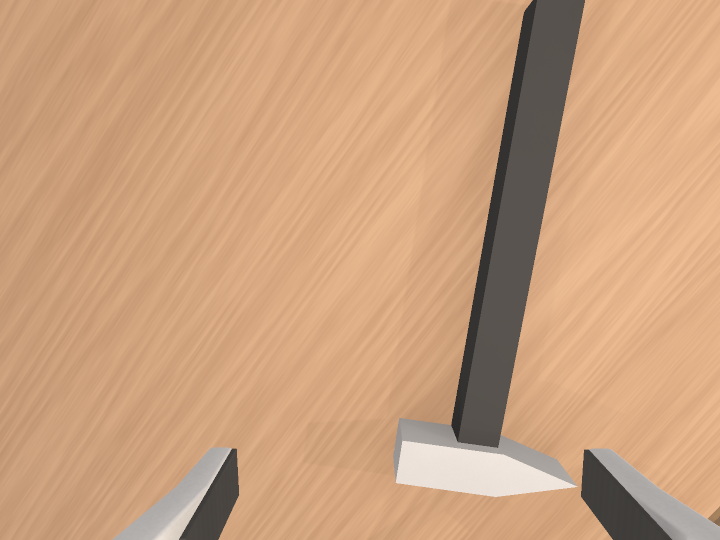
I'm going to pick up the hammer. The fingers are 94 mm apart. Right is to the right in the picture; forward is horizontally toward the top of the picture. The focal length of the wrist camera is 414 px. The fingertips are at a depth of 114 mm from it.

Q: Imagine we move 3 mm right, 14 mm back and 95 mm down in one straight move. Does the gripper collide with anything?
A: Yes.
